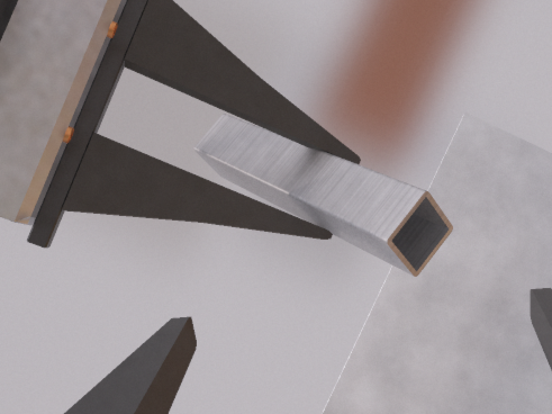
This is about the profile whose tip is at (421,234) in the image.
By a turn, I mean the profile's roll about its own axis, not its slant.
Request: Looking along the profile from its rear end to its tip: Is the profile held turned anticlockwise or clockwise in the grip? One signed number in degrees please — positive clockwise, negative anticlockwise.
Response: -16

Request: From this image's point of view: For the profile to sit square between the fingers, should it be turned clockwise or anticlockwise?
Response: Anticlockwise

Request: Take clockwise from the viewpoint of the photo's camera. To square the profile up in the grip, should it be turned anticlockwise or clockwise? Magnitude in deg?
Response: 16 degrees anticlockwise
